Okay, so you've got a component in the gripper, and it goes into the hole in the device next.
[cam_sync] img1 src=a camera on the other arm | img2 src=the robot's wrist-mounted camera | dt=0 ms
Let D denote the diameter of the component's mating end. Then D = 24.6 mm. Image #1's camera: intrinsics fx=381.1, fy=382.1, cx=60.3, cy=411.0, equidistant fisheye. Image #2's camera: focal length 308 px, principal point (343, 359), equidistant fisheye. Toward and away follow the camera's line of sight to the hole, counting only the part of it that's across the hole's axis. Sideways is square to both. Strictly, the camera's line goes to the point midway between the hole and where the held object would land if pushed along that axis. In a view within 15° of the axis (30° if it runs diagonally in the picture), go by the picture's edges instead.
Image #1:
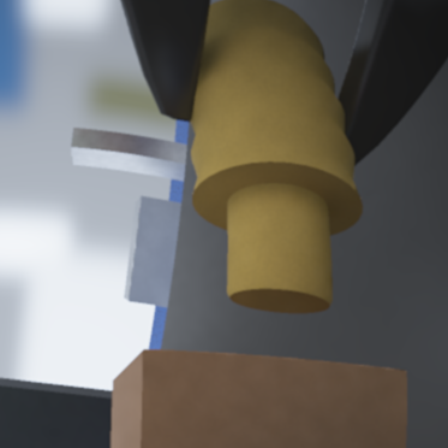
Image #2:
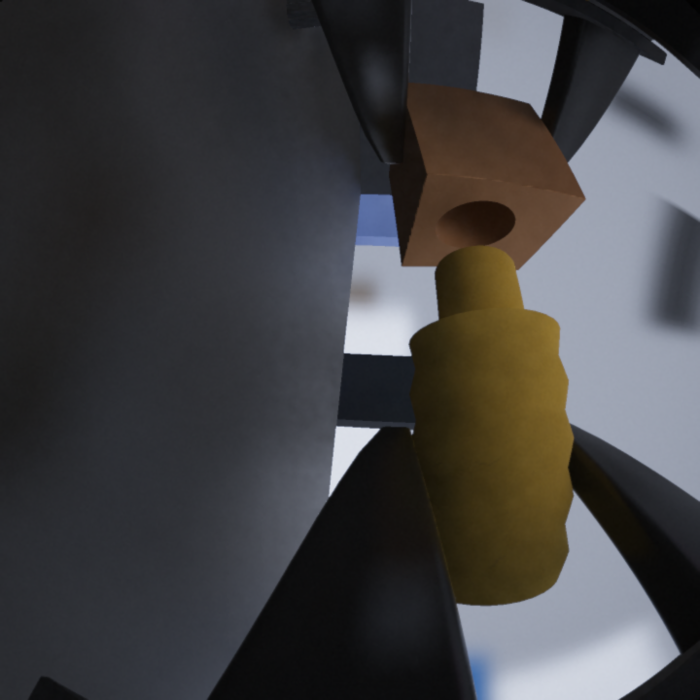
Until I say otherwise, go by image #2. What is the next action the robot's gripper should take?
Swing the component's rear end 7.1 deg further from the camera, pivoting on its tip. Move the component 4 mm to the right and 2 mm further from the camera. Then guide it straight in.
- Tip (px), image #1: (279, 302)
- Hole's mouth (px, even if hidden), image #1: (266, 373)
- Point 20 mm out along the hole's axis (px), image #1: (261, 283)
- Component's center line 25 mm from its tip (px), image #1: (277, 201)
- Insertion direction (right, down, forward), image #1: [-0.02, 1.00, 0.00]
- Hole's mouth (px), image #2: (476, 226)
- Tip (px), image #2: (474, 269)
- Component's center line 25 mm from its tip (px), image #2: (485, 349)
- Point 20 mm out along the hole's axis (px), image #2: (488, 282)
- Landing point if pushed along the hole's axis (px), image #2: (464, 225)
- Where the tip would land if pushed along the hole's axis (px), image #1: (283, 374)
